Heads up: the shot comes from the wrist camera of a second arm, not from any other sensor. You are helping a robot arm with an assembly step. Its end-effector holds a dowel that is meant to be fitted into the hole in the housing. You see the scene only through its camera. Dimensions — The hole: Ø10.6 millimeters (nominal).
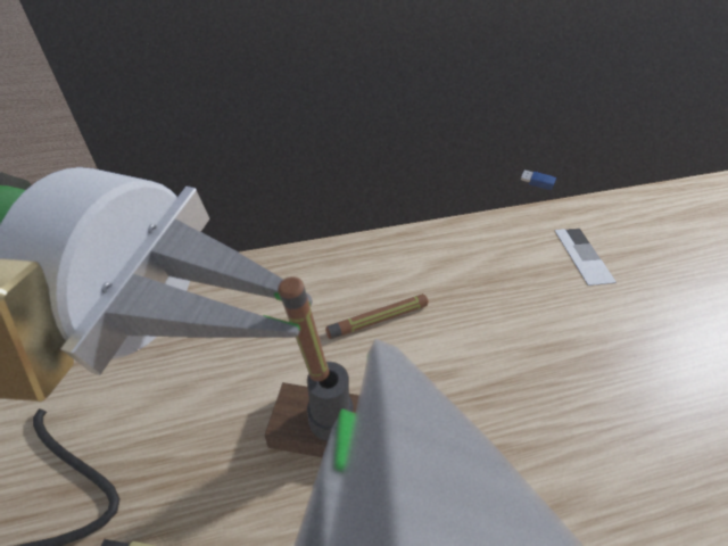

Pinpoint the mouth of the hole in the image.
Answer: (327, 379)
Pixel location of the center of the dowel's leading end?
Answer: (319, 373)
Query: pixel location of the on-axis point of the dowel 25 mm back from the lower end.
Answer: (312, 351)
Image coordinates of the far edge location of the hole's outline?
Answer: (327, 370)
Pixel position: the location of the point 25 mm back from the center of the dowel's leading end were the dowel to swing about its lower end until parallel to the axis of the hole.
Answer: (316, 345)
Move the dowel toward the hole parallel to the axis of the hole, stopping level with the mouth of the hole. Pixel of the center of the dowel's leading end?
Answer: (319, 376)
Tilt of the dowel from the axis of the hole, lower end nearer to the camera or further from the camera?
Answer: Further
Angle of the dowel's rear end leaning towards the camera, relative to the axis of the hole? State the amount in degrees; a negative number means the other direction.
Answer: 7
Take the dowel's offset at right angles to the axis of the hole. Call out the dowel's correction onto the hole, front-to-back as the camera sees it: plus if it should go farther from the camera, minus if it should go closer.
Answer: -2.3 mm
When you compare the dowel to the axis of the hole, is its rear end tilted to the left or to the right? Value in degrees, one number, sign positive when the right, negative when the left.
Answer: -5
